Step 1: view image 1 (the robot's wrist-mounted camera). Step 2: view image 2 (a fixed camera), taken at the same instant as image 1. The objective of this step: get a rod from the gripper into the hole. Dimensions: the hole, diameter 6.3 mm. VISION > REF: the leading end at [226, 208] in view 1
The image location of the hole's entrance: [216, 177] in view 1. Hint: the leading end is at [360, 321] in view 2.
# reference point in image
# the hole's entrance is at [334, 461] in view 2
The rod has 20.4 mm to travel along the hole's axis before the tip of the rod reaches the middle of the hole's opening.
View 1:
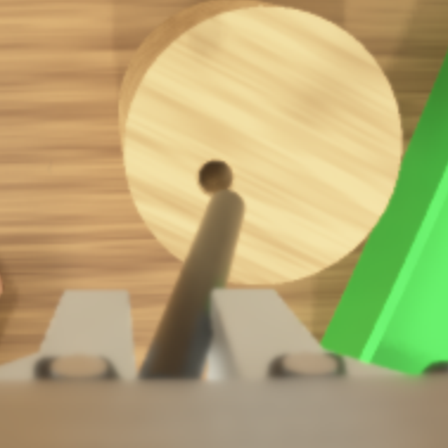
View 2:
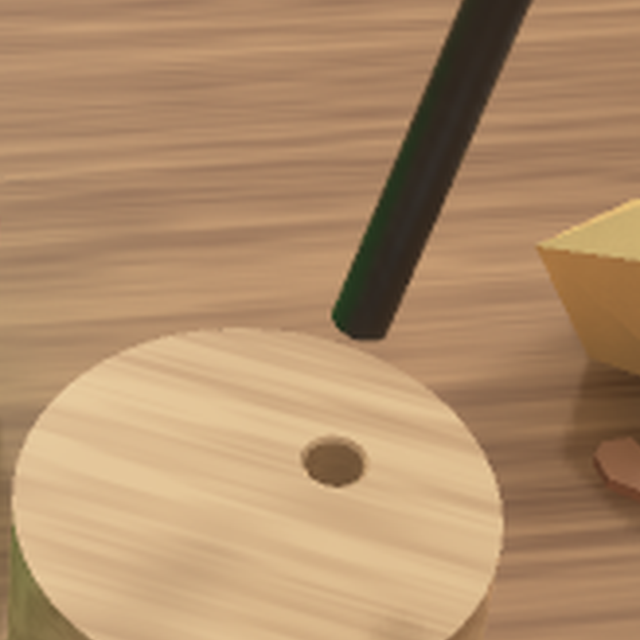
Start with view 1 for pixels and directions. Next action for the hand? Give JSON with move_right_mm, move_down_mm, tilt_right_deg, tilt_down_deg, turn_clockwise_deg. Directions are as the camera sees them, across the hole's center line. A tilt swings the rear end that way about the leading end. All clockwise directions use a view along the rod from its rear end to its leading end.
{"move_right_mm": 0.8, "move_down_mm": -0.6, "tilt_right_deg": 12, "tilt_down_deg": -1, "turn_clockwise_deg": 0}
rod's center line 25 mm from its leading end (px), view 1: [211, 254]
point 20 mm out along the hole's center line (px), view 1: [231, 203]
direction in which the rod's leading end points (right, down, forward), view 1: [0.21, -0.25, 0.94]
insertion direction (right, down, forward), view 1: [0.00, -0.24, 0.97]
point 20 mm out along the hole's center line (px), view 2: [353, 328]
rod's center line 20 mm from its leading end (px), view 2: [422, 175]
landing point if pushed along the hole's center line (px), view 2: [340, 456]
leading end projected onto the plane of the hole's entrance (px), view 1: [211, 180]
